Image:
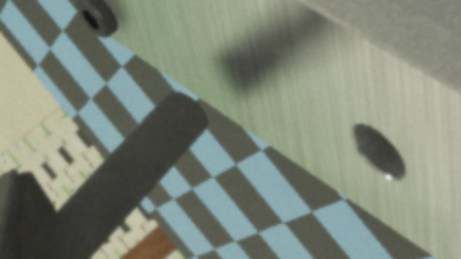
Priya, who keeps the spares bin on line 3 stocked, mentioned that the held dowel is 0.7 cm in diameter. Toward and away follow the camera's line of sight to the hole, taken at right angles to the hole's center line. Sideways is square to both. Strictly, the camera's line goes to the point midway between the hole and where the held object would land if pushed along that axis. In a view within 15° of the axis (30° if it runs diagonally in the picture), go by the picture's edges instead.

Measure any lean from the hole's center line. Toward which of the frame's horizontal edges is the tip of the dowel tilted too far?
Toward the top edge
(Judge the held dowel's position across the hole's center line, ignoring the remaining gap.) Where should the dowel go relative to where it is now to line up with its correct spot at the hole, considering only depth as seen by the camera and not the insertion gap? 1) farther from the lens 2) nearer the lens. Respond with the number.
2
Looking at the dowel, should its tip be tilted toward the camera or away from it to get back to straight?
toward
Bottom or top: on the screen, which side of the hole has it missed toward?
top
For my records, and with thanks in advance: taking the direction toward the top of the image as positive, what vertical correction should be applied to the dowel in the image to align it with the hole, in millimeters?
-18.7 mm
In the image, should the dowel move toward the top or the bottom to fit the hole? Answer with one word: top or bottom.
bottom
